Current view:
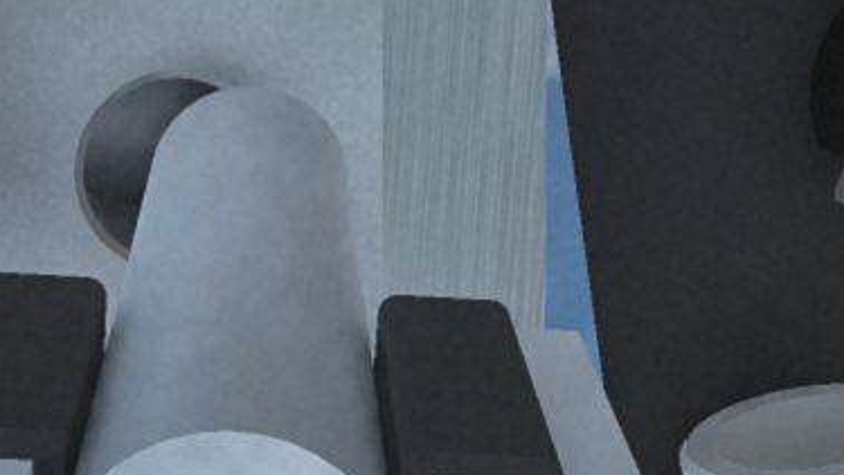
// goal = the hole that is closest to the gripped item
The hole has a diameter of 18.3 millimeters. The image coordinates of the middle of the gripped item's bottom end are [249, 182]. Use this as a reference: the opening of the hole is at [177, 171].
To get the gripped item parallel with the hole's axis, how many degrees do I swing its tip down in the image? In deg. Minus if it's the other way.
8
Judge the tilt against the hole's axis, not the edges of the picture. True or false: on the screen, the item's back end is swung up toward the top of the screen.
False
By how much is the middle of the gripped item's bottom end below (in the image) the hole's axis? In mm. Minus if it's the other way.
-1.3
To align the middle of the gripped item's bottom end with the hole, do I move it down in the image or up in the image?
Down
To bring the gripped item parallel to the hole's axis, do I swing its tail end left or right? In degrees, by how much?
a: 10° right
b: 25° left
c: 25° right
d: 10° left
a
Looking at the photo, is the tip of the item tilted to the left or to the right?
To the right.
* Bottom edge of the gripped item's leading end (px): [250, 276]
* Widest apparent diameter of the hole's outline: 187 px
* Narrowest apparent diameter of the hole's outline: 181 px
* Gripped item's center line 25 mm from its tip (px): [244, 279]
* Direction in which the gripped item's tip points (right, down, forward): [0.00, -0.22, 0.98]
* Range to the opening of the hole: 17.5 cm
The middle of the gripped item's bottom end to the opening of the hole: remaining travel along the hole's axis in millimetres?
Unclear from nearly end-on: roughly 6 to 24 mm. A look from the side would help.
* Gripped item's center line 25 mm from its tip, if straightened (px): [301, 233]
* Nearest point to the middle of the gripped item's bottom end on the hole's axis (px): [198, 198]
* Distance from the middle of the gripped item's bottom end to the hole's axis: 4.8 mm
